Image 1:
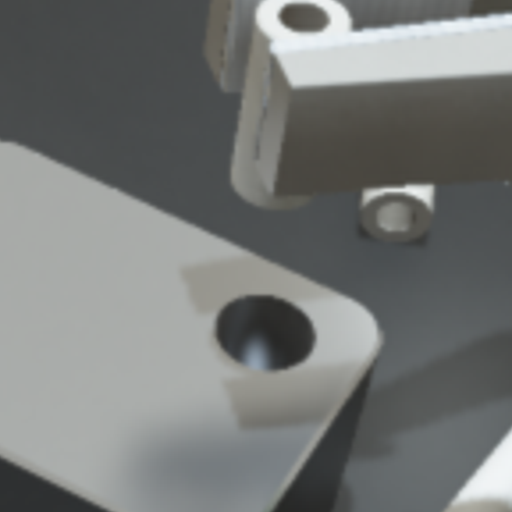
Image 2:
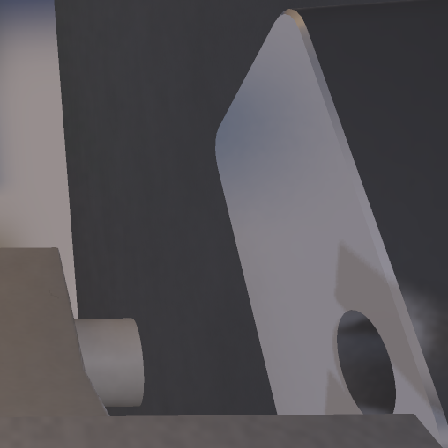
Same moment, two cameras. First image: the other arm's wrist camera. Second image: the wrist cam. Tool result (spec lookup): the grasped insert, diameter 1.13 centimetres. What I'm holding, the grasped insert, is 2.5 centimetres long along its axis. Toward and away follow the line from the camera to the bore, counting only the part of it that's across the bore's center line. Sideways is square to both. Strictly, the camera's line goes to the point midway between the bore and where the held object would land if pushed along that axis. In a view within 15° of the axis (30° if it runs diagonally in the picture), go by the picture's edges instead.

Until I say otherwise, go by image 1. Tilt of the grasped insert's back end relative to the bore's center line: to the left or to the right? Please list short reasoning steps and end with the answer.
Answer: Leading end at (274, 179)
20 mm back along its center line: (297, 53)
If it were straight, that would be at (301, 60)
The difference has a component of 5.2 px to the left
At about 8.34 px/mm, that's 5.2 / 8.34 = 0.6 mm
Its back end leans asin(0.6 / 20) = 2° that way, so its leading end points to the right
Answer: left
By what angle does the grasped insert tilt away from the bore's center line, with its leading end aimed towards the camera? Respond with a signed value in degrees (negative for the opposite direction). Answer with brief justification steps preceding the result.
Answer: If it were straight, the grasped insert would be seen about 46° from end-on
It's seen about 50° from end-on
Its back end leans 50 - 46 = 4° further from the camera, so its leading end points nearer to the camera
Answer: 4
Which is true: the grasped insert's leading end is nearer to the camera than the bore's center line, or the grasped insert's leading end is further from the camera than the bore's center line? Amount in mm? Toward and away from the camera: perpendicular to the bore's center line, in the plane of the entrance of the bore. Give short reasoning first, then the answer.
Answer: Image 1: leading end at (274, 179), bore at (265, 332)
Image 2: leading end at (134, 361), bore at (364, 365)
Let g be the gap along the axis, d the offset away from image 1's camera, and s the offset to the right in image 1
s ≈ -3.2 mm
In image 1 it looks 19.0 mm out along the axis: 0.68 g + 0.73 d = 19.0
In image 2 it looks 27.6 mm out along the axis: 0.9 g - 0.39 d - 0.17 s = 27.6
Solving: g = 29.5 mm, d = -1.4 mm
Answer: nearer, 1.4 mm
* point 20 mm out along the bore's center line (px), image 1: (289, 229)
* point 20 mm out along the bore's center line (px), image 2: (211, 375)
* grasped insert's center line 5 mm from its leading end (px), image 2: (98, 361)
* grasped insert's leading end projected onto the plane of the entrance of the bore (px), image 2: (350, 347)
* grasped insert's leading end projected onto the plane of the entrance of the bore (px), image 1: (240, 334)
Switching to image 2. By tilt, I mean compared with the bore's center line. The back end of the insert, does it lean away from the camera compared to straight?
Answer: No
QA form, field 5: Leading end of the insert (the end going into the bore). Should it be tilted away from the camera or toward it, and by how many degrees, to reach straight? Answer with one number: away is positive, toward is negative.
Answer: -2°
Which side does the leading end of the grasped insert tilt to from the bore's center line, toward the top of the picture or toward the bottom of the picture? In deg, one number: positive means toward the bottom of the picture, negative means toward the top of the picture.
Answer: 3
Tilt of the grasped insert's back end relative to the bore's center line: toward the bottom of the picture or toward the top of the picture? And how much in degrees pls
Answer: up, 3°
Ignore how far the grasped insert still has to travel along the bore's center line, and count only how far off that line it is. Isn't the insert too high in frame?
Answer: Yes
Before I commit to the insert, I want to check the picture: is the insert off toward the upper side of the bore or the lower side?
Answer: It's off toward the upper side in the picture.
